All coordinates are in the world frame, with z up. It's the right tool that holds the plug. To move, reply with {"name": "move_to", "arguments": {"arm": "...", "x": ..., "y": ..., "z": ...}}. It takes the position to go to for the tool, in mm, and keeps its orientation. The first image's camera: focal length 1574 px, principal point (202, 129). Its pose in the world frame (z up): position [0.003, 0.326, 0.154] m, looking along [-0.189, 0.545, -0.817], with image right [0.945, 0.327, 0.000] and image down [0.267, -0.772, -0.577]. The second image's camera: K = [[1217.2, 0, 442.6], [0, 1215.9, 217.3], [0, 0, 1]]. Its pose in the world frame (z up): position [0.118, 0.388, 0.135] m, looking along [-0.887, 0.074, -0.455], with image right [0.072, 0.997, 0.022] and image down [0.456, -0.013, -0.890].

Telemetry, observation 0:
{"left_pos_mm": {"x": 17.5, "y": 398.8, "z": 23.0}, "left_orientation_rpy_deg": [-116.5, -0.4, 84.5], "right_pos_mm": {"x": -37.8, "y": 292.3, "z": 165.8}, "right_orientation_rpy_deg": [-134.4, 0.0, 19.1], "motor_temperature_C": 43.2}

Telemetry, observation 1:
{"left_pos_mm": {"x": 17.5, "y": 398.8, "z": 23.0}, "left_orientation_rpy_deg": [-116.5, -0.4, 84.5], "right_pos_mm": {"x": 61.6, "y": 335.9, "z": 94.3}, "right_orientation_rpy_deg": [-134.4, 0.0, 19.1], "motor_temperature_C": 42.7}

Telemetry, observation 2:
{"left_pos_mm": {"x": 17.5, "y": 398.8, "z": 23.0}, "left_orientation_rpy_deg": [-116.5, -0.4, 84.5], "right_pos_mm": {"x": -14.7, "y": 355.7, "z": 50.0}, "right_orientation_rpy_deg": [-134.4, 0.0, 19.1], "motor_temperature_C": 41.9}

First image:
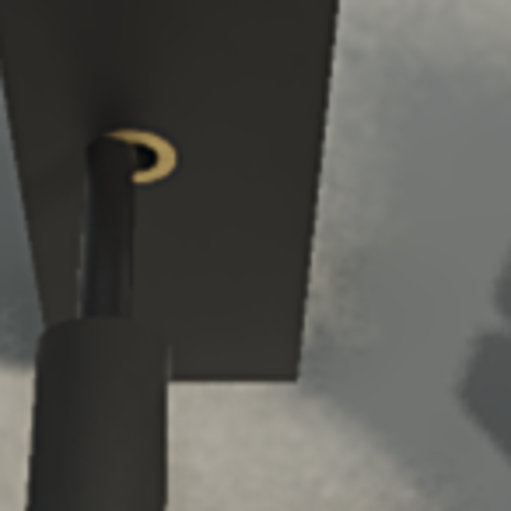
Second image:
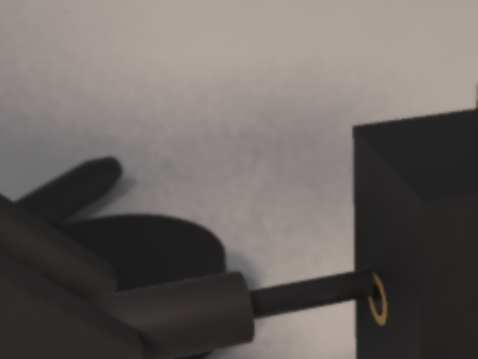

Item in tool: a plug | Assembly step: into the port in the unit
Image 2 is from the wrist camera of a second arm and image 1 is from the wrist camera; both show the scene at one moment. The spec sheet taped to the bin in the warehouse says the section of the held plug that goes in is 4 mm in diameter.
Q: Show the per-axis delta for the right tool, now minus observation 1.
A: {"x": -76.3, "y": 19.8, "z": -44.3}
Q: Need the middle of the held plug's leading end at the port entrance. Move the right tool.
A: {"name": "move_to", "arguments": {"arm": "right", "x": -13.4, "y": 356.3, "z": 48.0}}
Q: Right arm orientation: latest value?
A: [-134.4, 0.0, 19.1]
